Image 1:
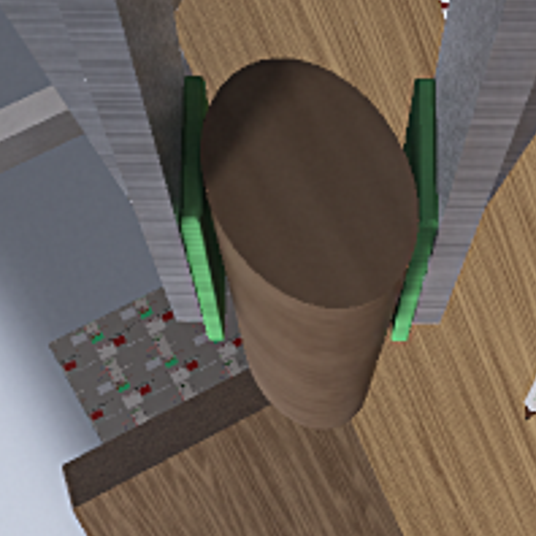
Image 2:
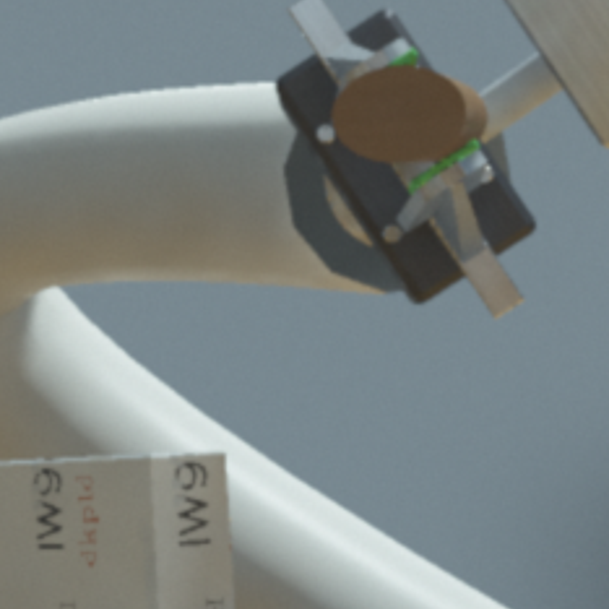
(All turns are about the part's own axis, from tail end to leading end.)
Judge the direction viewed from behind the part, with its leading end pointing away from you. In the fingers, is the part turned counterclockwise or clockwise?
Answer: Counterclockwise

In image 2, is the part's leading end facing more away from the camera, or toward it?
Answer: Toward

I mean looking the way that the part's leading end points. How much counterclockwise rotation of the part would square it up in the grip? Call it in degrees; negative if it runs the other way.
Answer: -30

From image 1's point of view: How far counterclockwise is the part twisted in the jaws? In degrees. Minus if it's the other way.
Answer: 30

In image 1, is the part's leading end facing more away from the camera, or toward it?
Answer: Away

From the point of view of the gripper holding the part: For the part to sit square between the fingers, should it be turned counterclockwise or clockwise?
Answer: Clockwise
